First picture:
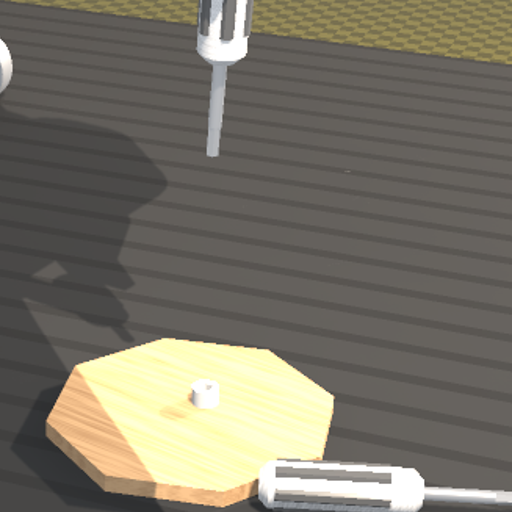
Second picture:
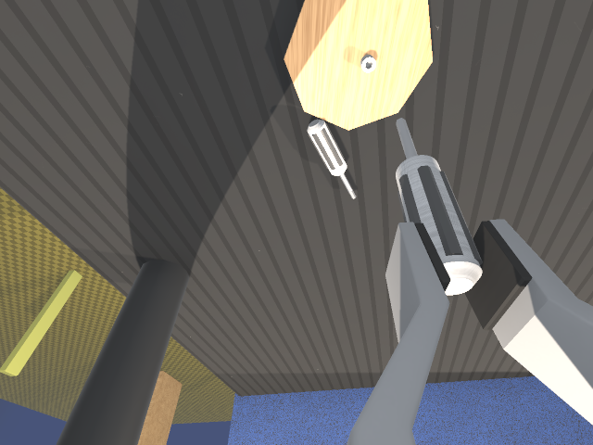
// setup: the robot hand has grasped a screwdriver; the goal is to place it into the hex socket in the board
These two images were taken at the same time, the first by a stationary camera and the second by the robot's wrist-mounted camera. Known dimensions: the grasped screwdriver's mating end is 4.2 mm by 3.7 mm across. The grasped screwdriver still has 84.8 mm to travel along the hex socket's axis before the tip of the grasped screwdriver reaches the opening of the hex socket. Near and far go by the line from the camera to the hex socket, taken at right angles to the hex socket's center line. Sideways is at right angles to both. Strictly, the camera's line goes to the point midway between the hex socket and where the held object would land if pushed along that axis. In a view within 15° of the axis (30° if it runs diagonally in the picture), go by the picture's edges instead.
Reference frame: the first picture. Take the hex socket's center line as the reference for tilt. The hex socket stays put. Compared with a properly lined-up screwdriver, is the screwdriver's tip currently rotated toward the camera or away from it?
The tip is rotated 5° away from the camera.

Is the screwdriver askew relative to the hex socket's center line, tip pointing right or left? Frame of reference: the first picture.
left

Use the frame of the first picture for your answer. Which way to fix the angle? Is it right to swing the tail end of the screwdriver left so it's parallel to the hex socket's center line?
yes

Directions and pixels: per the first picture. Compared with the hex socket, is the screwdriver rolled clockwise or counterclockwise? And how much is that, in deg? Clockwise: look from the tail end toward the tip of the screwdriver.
Hard to tell from this view: somewhere between 14° clockwise and 20° counterclockwise. A closer look or another angle would help.

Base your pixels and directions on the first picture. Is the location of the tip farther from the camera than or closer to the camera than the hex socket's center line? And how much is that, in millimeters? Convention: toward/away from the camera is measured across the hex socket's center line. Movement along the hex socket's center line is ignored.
0.0 mm
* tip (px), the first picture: (212, 154)
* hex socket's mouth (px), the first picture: (205, 386)
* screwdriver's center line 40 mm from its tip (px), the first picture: (222, 35)
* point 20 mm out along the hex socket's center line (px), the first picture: (207, 335)
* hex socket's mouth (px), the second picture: (368, 65)
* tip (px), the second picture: (400, 121)
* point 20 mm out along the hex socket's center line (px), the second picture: (374, 75)
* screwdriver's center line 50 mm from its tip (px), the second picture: (425, 199)
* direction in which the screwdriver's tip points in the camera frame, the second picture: [0.06, -0.75, 0.66]
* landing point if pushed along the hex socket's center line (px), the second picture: (368, 64)
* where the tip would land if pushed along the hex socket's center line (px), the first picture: (204, 386)

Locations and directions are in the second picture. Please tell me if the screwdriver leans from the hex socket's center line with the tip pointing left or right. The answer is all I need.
right

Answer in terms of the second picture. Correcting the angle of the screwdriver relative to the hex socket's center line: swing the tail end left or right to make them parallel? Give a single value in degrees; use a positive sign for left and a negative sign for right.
-5

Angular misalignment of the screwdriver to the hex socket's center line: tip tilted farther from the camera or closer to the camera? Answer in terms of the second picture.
closer

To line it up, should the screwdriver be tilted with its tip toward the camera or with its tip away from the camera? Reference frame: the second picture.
Tilt it 2° with its tip away from the camera.
